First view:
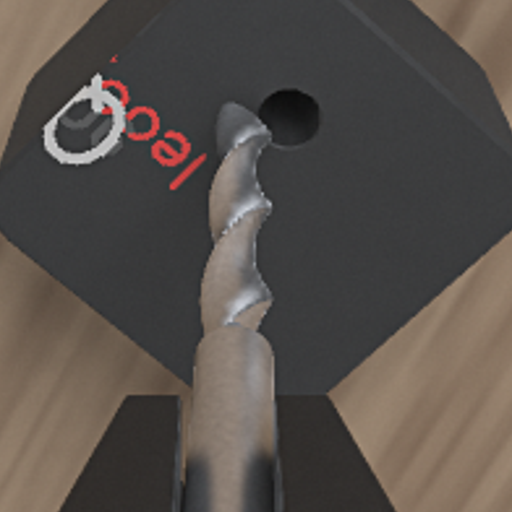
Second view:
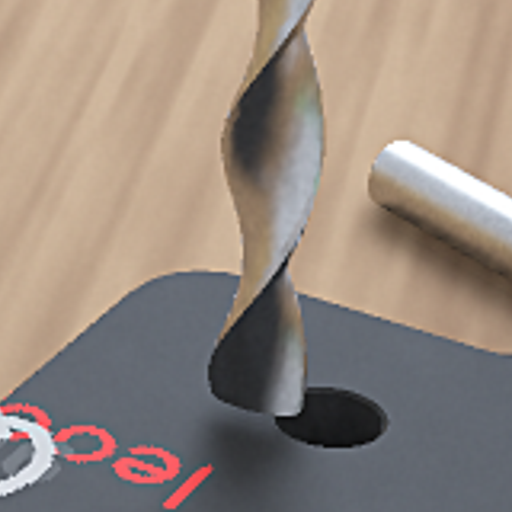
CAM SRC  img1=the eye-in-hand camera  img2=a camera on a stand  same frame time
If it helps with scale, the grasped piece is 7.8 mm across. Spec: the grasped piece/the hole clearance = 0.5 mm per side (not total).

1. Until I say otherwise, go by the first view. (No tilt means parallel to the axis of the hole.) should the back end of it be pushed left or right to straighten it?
right
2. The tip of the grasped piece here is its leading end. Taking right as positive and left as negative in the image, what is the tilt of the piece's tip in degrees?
2°
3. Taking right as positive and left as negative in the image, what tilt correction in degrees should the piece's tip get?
-2°
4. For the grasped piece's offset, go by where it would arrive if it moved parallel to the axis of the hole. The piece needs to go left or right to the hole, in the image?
Right
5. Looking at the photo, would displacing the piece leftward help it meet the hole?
No
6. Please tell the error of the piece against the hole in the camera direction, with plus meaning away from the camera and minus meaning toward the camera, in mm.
-0.9 mm
